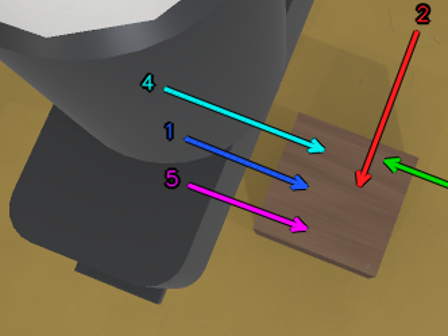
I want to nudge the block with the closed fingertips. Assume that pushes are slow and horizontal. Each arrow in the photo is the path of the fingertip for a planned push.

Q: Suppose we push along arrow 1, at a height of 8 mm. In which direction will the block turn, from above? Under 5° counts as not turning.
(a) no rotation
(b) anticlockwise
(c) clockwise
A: a
